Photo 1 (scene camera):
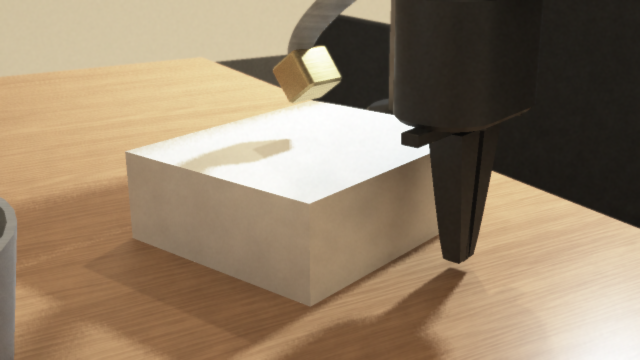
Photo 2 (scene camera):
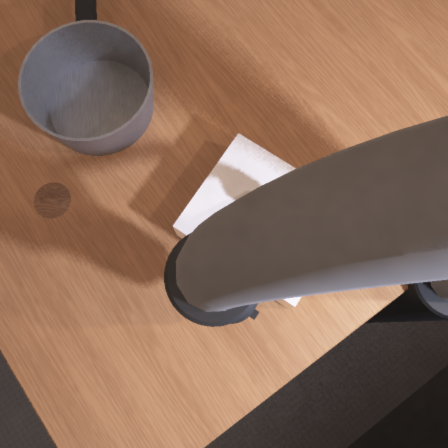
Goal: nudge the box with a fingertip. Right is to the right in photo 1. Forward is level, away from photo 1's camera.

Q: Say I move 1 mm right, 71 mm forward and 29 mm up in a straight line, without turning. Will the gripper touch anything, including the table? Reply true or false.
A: true
